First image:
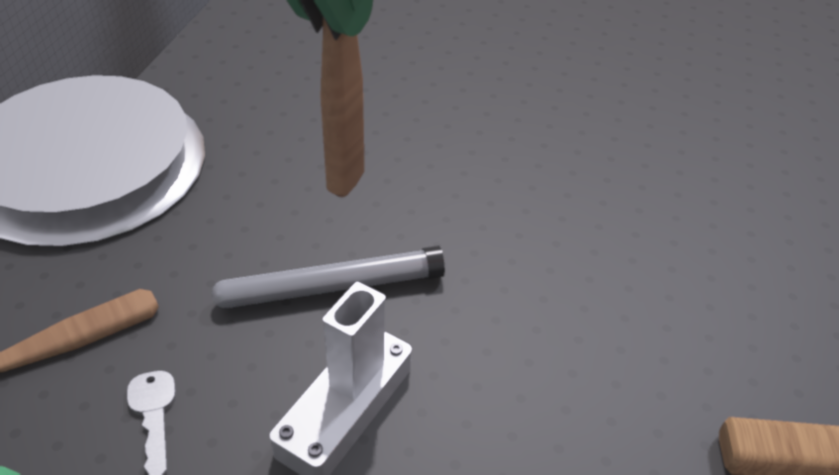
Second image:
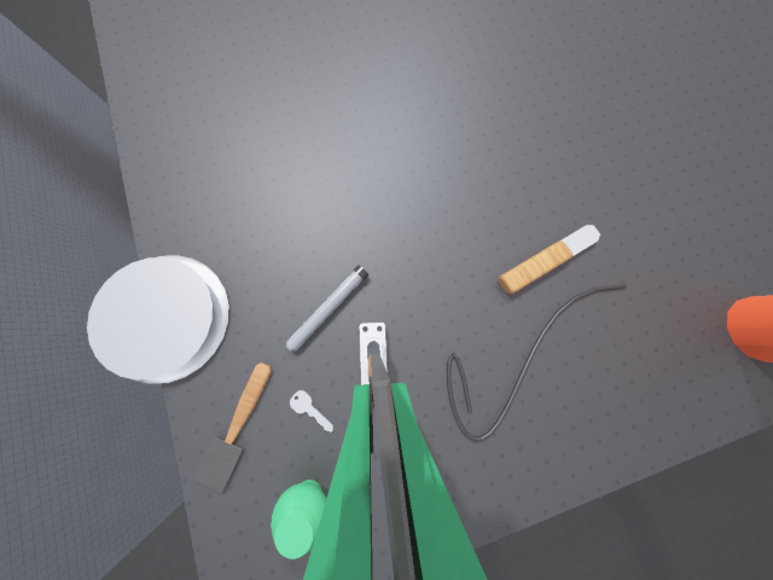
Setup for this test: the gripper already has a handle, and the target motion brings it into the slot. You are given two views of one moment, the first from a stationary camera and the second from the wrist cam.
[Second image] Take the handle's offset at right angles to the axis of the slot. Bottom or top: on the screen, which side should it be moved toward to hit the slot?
top
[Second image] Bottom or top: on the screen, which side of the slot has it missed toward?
bottom
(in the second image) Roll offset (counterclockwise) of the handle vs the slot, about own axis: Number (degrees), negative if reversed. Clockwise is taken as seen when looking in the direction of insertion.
5
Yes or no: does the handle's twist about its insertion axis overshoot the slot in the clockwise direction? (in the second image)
No
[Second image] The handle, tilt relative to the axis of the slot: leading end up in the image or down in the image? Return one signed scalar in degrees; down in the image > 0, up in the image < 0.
0
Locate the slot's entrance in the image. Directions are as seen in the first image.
(354, 307)
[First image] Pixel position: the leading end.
(346, 187)
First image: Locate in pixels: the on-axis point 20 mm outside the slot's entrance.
(353, 272)
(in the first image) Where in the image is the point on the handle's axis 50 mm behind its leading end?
(340, 50)
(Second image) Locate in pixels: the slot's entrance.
(373, 353)
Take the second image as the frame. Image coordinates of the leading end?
(375, 367)
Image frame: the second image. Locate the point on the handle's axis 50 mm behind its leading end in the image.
(378, 387)
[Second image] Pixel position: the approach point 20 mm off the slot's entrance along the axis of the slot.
(374, 355)
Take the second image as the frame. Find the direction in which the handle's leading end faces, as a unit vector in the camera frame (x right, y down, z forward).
[-0.02, 0.17, 0.99]
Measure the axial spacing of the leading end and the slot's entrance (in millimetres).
62 mm
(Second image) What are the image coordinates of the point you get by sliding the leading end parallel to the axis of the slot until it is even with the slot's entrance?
(374, 355)
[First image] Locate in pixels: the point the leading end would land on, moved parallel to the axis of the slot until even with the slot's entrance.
(351, 311)
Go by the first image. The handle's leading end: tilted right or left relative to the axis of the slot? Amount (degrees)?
0 degrees
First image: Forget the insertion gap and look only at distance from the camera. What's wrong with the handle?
Too close to the camera.
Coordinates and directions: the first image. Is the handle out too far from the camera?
No
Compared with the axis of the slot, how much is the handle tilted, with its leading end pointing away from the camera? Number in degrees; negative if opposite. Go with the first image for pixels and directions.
0
